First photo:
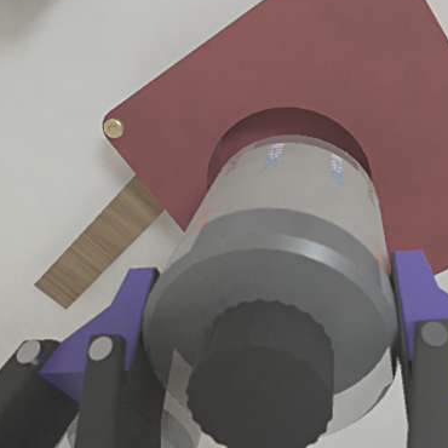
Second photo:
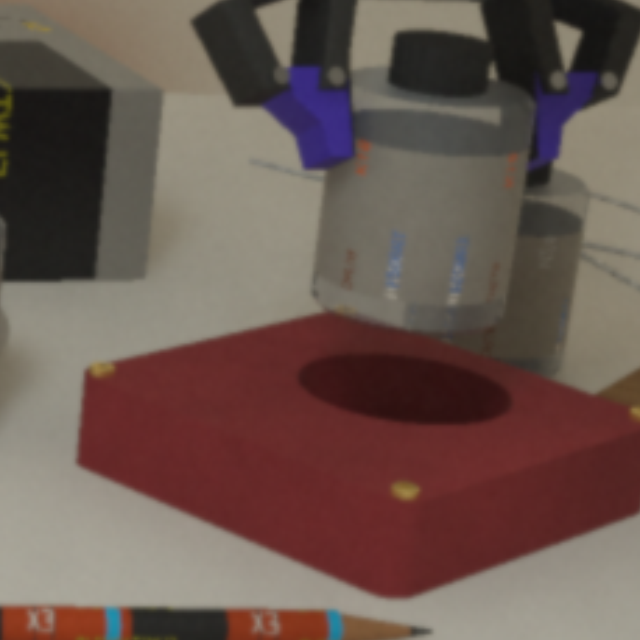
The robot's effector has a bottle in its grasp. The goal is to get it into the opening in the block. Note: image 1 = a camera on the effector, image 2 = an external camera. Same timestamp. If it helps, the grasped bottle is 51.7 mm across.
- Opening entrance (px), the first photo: (288, 187)
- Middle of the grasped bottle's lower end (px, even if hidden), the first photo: (294, 212)
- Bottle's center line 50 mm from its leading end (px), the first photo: (274, 320)
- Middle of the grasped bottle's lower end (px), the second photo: (405, 308)
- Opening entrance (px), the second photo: (404, 387)
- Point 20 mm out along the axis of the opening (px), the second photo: (414, 317)
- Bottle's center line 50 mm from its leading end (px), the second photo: (431, 124)
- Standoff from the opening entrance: 23.3 mm
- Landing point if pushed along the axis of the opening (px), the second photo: (393, 390)
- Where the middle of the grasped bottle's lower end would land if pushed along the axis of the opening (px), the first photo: (299, 181)
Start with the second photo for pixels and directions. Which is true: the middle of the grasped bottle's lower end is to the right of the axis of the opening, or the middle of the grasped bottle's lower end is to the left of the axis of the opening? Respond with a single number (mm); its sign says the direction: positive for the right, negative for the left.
-2.8
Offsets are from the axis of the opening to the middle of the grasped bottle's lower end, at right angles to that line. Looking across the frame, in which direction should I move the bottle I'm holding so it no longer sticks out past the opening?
To the right.
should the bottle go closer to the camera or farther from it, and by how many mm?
farther from the camera, 3.6 mm
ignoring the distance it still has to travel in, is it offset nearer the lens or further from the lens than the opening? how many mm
nearer the lens, 3.6 mm
